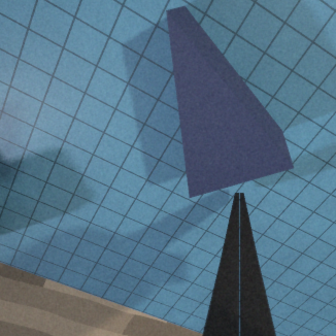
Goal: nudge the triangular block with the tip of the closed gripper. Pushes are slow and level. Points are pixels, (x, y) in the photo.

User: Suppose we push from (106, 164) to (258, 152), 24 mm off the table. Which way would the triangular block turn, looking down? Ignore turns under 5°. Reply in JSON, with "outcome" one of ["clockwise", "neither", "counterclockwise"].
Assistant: {"outcome": "counterclockwise"}
